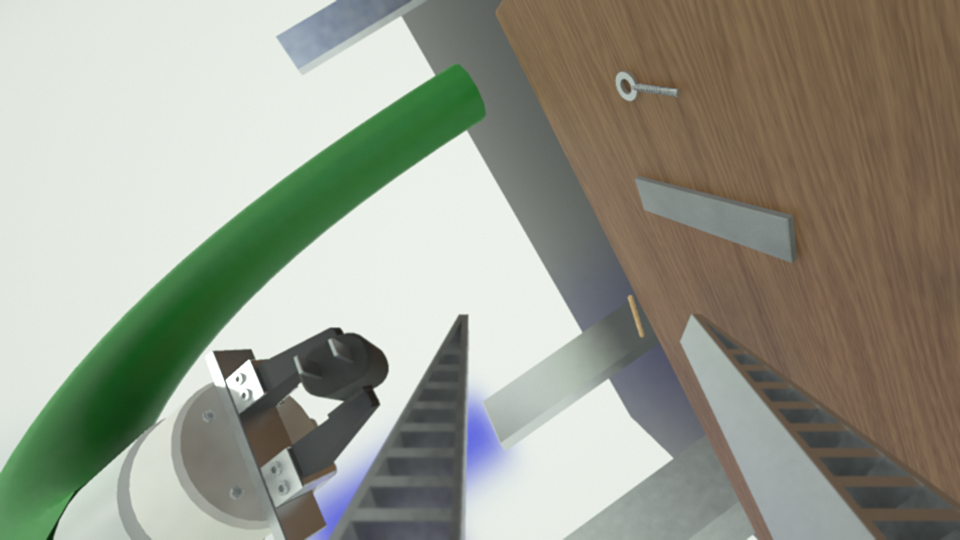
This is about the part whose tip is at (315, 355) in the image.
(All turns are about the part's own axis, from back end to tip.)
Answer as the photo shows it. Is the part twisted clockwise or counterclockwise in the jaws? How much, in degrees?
Clockwise, 5.0 degrees
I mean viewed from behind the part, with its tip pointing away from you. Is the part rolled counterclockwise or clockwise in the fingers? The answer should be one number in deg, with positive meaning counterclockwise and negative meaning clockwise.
5.0
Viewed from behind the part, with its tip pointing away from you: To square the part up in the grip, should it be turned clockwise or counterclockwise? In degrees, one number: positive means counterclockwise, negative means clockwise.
-5.0
